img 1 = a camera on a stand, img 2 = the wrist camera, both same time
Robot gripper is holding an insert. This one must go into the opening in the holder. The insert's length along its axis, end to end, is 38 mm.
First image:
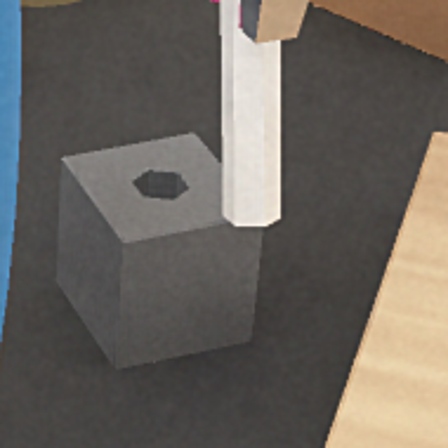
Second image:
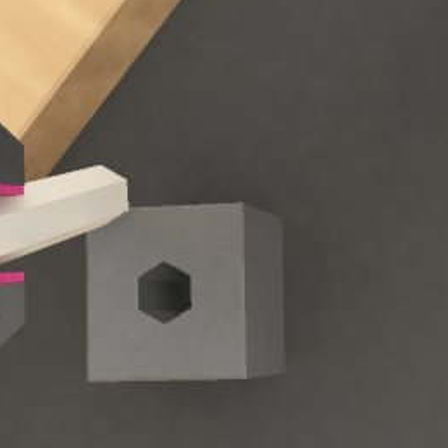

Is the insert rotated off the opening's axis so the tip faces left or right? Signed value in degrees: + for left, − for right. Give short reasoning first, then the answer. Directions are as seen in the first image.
Tip at [251, 217]
20 mm back along its center line: [250, 73]
If it were straight, that would be at [265, 87]
The difference has a component of 15.0 px left
At about 8.02 px/mm, that's 15.0 / 8.02 = 1.9 mm
Its rear end leans asin(1.9 / 20) = 5° that way, so its tip points right
So: -5
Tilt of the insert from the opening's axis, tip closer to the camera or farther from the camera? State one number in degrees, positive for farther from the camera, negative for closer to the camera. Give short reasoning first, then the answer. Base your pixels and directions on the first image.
Tip at [251, 217]
20 mm back along its center line: [250, 73]
If it were straight, that would be at [265, 87]
The difference has a component of 17.0 px farther from the camera
At about 4.02 px/mm, that's 17.0 / 4.02 = 4.2 mm
Its rear end leans asin(4.2 / 20) = 12° that way, so its tip points closer to the camera
So: -12
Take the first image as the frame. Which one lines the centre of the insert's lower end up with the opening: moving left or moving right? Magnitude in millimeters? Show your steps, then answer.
Tip at [251, 217], opening at [160, 183]
Gap along the axis ≈ 1.0 mm
Pushed straight in, it lands at [251, 223]
Its miss has a component of 93.4 px right
Scale that way ≈ 7.62 px/mm
Offset = 93.4 / 7.62 = 12.3 mm
So: Left, 12.3 mm
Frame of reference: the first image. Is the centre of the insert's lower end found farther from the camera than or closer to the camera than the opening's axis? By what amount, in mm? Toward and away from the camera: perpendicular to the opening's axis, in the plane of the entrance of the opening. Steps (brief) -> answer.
The first image: tip at [251, 217], opening at [160, 183]
The second image: tip at [102, 195], opening at [163, 292]
Let g be the gap along the axis, d the offset away from the first image's camera, and s the offset to the right in the first image
s ≈ 12.3 mm
In the first image it looks -3.4 mm out along the axis: 0.83 g + 0.56 d - 0.01 s = -3.4
In the second image it looks -11.2 mm across the axis (down is positive): 0.93 d - 0.36 s = -11.2
Solving: g = 1.0 mm, d = -7.3 mm
So: Closer, 7.3 mm
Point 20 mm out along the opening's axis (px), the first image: [170, 57]
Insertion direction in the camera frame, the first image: [0.03, 0.85, 0.52]
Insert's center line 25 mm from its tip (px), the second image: [9, 223]
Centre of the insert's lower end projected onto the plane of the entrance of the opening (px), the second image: [105, 196]
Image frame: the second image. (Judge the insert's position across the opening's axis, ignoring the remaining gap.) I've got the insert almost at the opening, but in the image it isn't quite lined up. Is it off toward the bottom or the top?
top
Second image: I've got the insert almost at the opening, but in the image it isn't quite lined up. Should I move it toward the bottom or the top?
bottom
